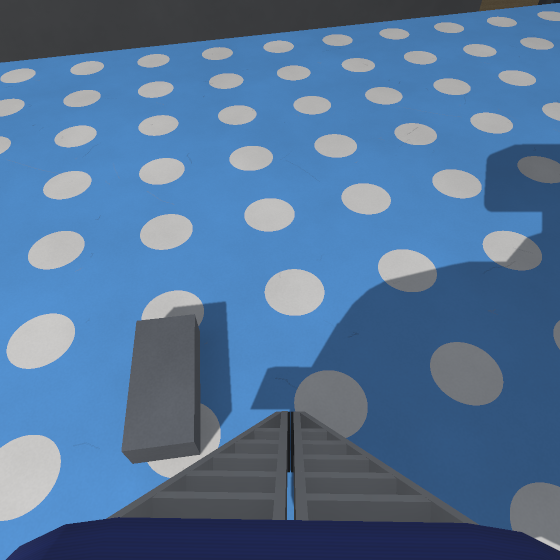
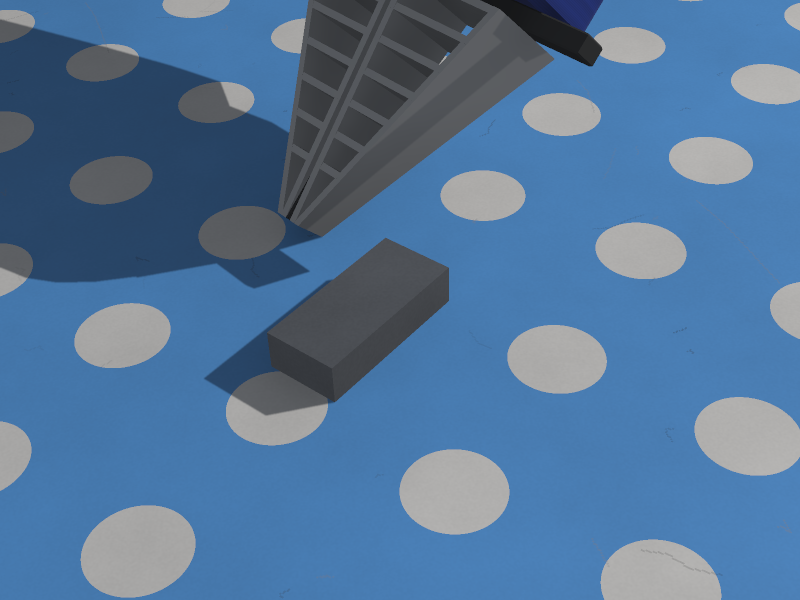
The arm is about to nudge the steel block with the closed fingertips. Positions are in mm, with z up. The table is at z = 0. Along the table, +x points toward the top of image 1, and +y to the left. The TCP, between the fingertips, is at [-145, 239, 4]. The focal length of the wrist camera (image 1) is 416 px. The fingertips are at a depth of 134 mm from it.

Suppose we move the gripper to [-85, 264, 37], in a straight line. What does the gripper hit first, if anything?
Nothing
